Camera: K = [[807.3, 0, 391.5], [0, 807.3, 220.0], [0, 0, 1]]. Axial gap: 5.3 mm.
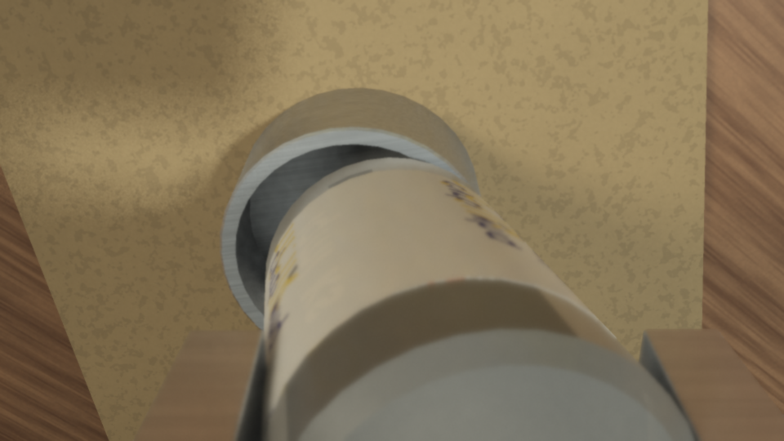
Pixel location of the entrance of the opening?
[355, 256]
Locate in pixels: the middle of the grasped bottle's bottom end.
[387, 272]
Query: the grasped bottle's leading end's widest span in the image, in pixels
214 px
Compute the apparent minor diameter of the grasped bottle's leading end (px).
198 px
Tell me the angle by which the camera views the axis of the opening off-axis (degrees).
28.7°
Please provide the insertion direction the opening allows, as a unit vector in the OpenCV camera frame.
[0.00, -0.44, 0.90]
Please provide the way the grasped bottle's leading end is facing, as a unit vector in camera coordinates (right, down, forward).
[-0.14, -0.29, 0.95]
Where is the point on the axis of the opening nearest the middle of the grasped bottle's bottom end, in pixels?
[353, 272]
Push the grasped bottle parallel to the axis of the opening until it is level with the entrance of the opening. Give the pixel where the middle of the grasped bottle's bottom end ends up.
[387, 256]
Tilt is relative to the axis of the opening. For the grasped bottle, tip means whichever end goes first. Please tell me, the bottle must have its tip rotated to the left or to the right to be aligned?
To the right.
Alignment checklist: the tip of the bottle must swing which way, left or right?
right
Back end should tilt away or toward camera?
away
